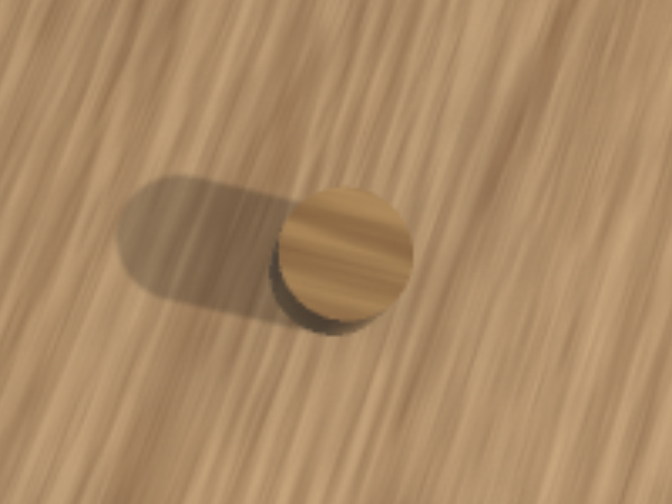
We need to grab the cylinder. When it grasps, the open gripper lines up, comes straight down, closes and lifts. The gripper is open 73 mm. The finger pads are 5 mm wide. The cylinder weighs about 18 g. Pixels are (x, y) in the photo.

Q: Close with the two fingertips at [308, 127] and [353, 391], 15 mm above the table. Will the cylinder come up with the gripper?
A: Yes.
